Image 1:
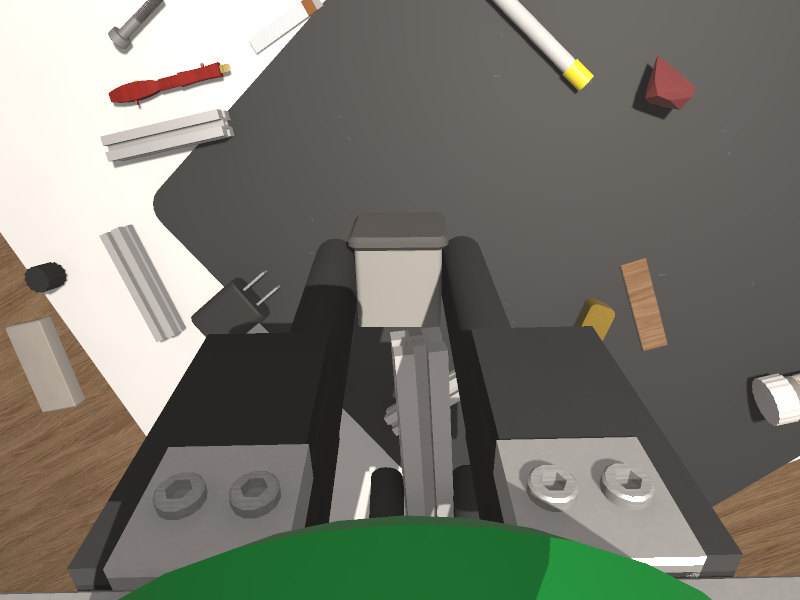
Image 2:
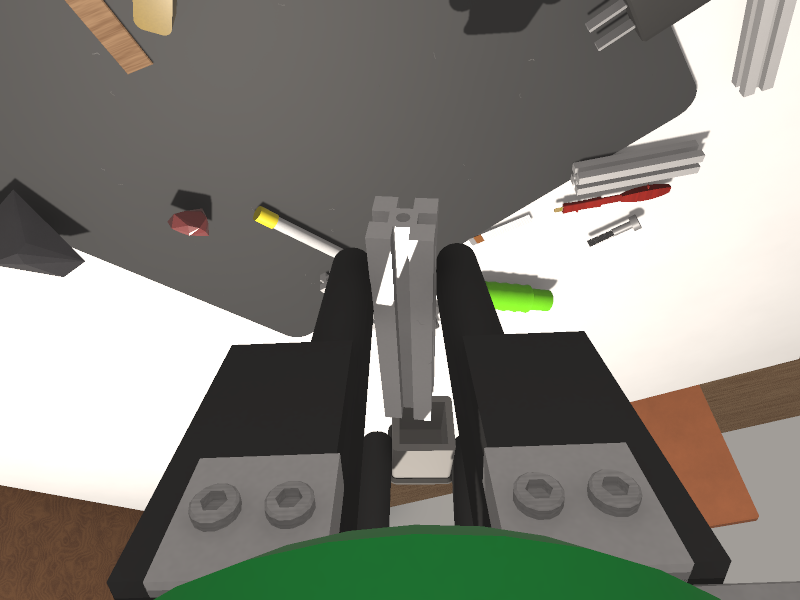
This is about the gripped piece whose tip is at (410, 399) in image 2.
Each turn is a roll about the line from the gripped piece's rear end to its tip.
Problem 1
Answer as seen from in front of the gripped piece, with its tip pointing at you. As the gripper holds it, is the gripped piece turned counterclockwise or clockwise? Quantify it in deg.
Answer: 8° counterclockwise
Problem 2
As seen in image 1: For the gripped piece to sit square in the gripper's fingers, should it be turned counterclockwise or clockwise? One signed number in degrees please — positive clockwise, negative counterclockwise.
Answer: 8
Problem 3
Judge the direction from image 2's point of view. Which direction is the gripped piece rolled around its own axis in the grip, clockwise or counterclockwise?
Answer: clockwise
